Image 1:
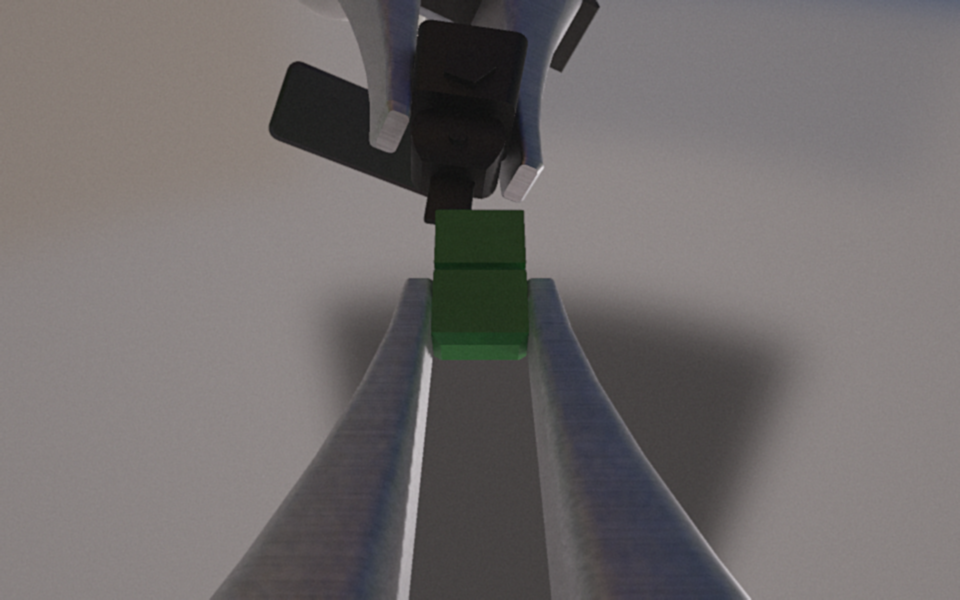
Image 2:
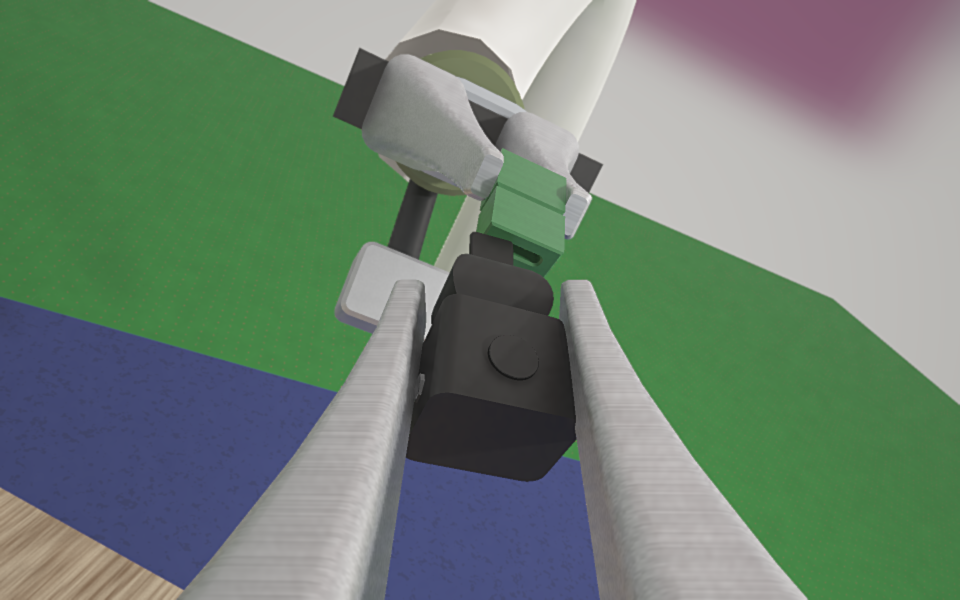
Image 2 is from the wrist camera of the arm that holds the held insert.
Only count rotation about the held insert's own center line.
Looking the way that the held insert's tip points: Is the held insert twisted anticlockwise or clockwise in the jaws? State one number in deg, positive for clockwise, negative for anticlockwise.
20
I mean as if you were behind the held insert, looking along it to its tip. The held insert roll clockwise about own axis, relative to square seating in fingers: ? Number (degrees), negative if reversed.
20
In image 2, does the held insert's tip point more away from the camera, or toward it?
away
